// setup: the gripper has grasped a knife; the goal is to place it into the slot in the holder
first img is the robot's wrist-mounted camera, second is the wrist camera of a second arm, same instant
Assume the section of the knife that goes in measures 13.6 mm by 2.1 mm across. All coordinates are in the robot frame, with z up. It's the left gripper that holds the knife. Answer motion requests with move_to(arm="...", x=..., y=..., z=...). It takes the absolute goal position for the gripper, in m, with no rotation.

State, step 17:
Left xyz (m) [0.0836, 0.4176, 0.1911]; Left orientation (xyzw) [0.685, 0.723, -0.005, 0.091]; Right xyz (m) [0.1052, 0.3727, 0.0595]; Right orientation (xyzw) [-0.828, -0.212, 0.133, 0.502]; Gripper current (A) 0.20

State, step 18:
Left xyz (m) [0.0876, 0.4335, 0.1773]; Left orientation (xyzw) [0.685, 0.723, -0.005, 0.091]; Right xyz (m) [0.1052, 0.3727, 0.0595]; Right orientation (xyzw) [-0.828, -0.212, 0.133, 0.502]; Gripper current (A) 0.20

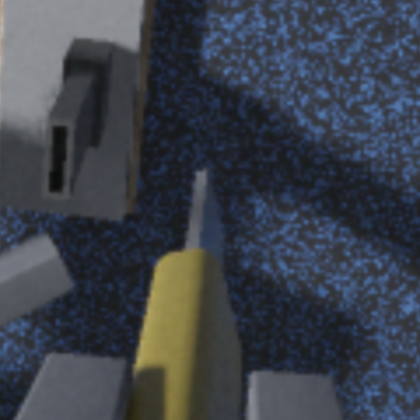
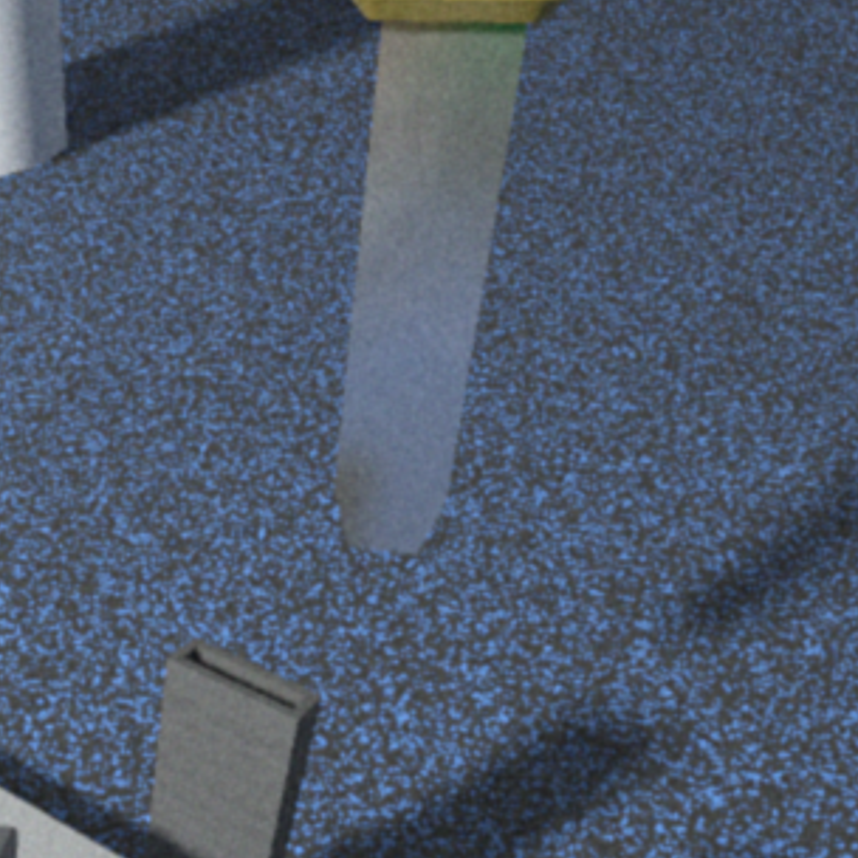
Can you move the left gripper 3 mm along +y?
move_to(arm="left", x=0.0876, y=0.4365, z=0.1773)
